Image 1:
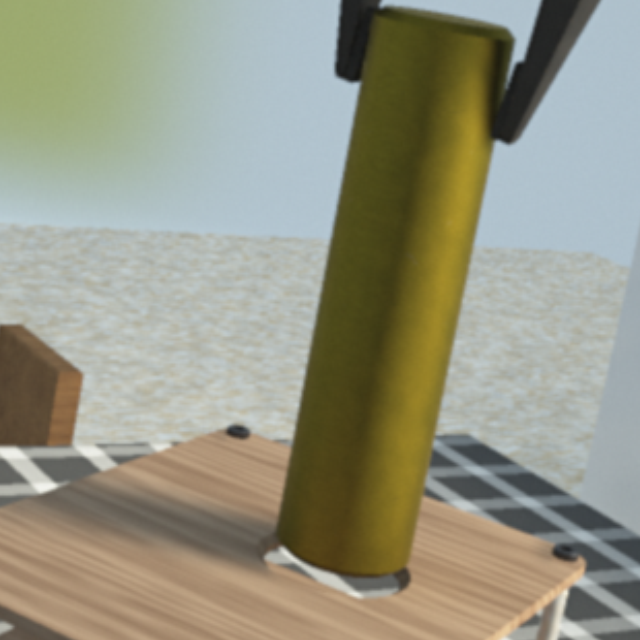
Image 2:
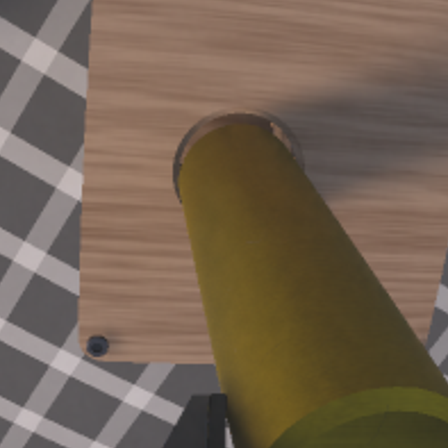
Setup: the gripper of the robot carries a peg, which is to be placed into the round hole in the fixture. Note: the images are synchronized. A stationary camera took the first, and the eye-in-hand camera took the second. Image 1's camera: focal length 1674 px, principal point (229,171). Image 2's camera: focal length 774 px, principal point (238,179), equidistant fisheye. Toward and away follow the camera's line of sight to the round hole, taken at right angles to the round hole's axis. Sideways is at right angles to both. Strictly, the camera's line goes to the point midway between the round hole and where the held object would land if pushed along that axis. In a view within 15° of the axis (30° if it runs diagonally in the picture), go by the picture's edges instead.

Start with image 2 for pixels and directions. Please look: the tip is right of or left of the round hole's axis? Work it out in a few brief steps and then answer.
Tip at (236,178), round hole at (239,171)
Gap along the axis ≈ 2.4 mm
Pushed straight in, it lands at (235,175)
Its miss has a component of 4.7 px left
Scale that way ≈ 3.77 px/mm
Offset = 4.7 / 3.77 = 1.2 mm
Answer: left

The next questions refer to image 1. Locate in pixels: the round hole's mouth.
(333,562)

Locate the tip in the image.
(341,552)

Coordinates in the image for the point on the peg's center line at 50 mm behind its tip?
(382,341)

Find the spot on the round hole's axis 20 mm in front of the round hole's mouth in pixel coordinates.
(350,478)

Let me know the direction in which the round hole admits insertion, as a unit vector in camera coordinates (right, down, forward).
[-0.17, 0.97, 0.17]

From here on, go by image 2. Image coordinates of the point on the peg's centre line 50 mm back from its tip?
(270,257)

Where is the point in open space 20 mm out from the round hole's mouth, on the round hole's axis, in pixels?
(250,197)

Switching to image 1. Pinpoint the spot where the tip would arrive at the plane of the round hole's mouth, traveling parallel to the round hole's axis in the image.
(339,562)

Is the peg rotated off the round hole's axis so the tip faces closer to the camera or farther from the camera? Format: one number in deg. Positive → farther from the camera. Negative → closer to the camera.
0
